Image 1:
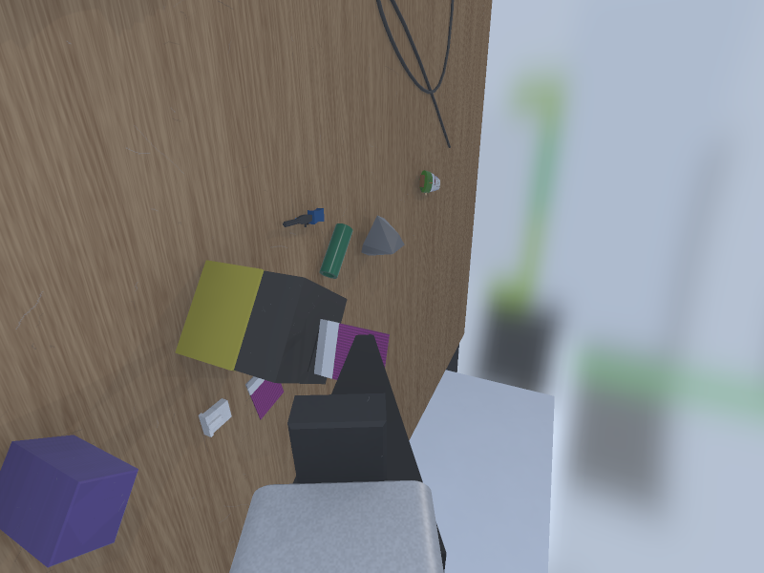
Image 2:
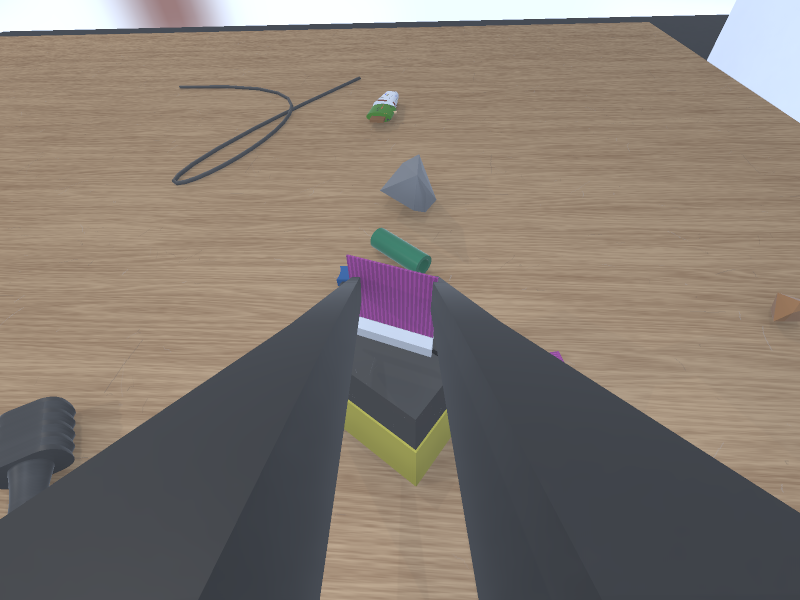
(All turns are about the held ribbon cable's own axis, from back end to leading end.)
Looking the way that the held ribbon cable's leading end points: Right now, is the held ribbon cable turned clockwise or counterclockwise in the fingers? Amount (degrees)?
clockwise, 22°
